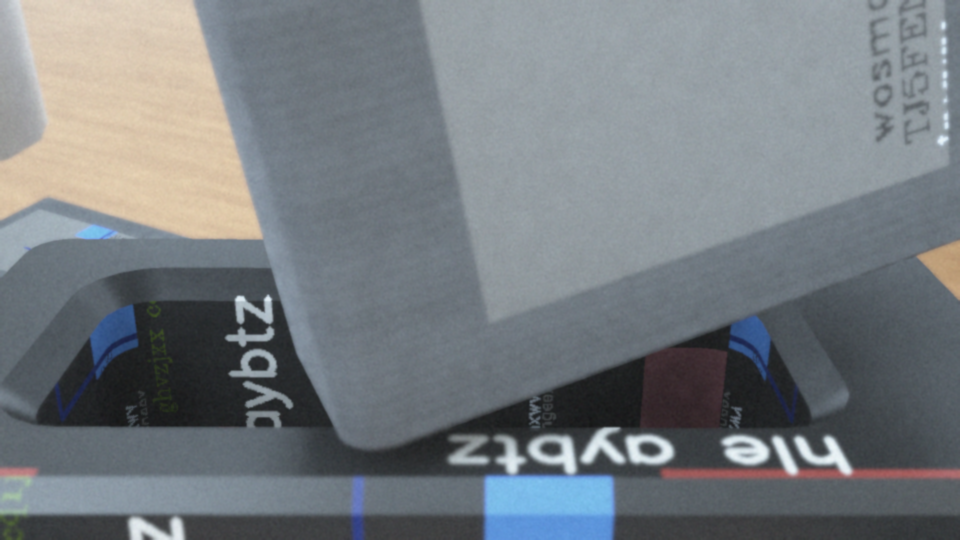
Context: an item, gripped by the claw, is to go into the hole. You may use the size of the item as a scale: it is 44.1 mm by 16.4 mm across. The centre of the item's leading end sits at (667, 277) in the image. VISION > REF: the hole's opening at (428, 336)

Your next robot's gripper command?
Tilt the item's rear end 12° right, pivoting on its leading end. Turn it 20° clockwise, as seen from its rear end. Shift the item 14.7 mm left and 0.9 mm to the far side. Then push it straight in.
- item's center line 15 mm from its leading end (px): (632, 32)
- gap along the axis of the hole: 5.0 mm
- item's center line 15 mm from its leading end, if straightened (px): (687, 28)
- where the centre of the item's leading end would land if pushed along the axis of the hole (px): (660, 351)
